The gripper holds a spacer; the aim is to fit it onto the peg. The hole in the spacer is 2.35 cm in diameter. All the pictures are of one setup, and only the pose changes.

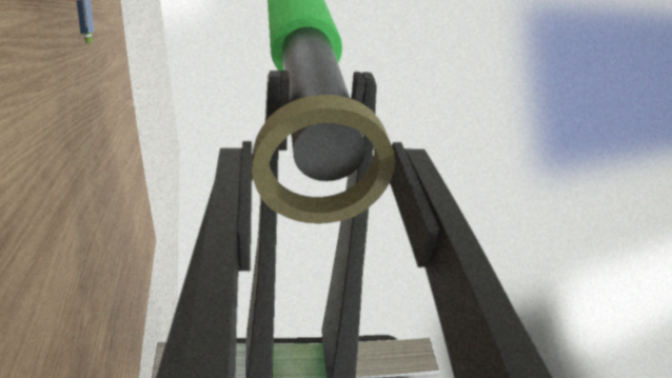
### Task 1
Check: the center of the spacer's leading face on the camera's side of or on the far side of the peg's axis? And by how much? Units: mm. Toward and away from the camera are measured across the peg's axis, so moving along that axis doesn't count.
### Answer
Camera's side, 0.7 mm
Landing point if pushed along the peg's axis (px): [320, 151]

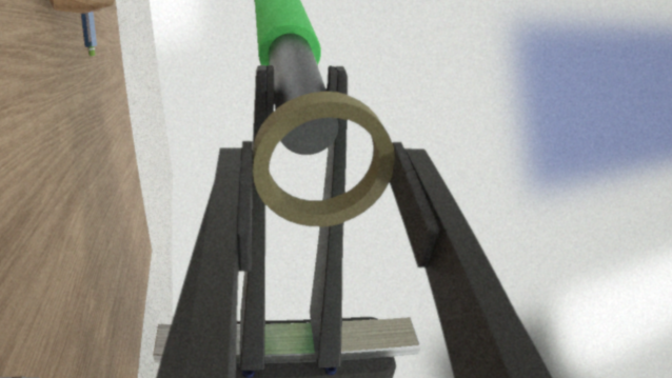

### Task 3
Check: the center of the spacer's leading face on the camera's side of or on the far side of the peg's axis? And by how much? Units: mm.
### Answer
Camera's side, 6.2 mm
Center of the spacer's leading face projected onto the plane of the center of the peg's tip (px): [308, 107]

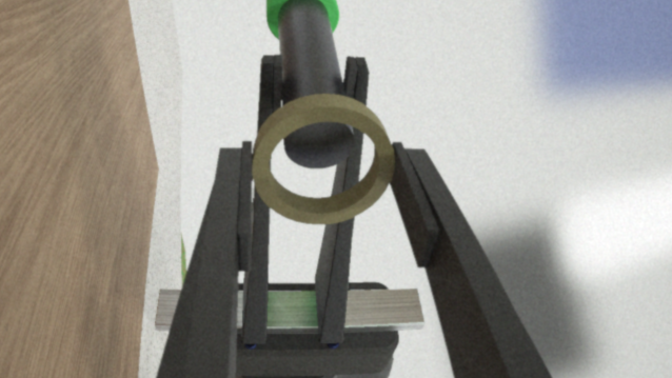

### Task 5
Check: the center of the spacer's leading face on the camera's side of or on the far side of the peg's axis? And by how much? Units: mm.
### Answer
Camera's side, 2.2 mm
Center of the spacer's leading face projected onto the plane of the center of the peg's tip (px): [319, 137]

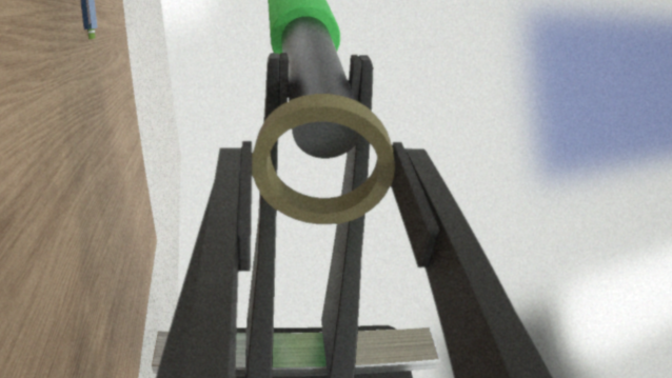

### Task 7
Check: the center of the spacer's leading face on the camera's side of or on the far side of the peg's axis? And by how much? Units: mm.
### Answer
Far side, 2.1 mm
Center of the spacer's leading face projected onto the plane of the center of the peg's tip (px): [320, 138]
